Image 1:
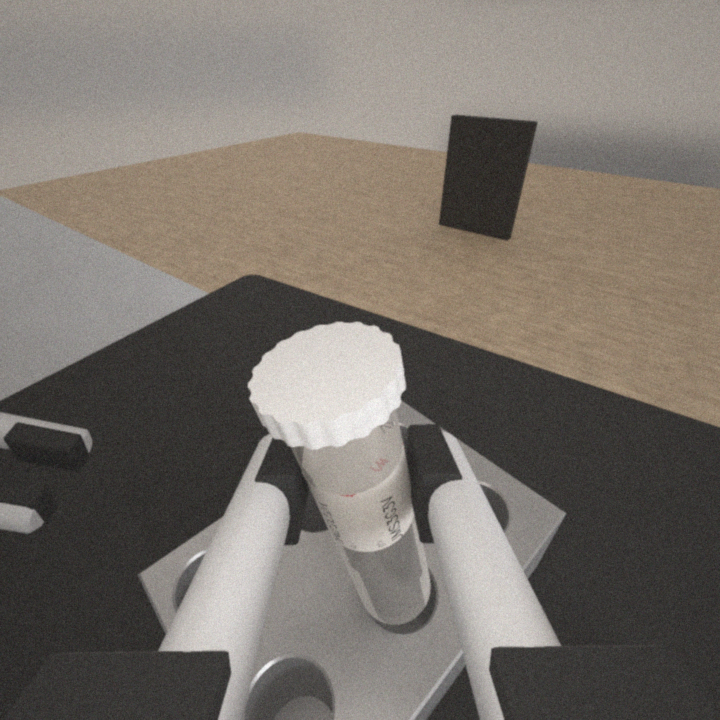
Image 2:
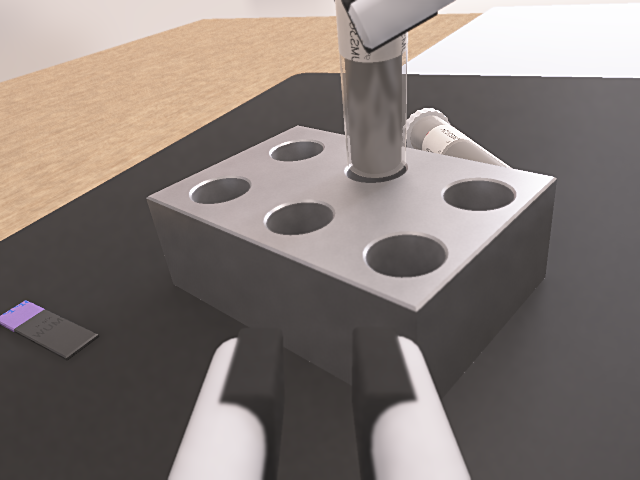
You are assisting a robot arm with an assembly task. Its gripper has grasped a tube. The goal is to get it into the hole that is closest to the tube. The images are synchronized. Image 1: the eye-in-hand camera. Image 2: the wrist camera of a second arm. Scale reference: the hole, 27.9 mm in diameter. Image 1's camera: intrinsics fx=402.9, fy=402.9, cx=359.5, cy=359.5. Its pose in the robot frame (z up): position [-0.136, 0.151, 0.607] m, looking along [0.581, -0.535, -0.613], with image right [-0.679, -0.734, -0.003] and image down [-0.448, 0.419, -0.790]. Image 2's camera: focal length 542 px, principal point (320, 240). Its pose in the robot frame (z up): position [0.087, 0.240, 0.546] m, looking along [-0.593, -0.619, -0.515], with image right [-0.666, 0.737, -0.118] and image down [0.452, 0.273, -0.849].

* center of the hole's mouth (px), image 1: (399, 590)
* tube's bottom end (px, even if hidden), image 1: (394, 585)
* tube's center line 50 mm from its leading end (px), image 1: (371, 514)
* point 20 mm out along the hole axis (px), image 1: (403, 565)
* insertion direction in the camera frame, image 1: [0.00, 0.79, 0.61]
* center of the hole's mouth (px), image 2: (376, 168)
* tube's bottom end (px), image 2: (376, 162)
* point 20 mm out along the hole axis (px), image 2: (373, 128)
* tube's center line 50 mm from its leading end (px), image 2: (373, 57)
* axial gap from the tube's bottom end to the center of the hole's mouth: 4 mm
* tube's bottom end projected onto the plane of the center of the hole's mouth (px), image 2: (376, 170)
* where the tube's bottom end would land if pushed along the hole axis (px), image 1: (394, 590)
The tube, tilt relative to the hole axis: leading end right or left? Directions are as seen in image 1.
right
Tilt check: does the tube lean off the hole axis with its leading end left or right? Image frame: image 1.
right
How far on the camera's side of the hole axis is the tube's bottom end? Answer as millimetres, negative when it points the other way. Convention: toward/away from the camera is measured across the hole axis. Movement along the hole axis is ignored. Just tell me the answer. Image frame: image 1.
0
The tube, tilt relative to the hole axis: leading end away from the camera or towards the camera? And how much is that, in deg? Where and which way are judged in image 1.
away, 2°
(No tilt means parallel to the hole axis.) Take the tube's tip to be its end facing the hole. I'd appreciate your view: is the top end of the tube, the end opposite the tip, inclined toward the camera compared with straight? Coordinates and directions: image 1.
Yes
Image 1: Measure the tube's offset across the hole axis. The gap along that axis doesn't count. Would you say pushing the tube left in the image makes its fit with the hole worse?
Yes
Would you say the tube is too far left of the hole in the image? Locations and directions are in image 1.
Yes
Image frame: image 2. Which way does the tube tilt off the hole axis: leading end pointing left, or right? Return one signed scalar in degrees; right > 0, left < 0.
-2
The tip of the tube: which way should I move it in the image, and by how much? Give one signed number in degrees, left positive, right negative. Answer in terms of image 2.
-2°
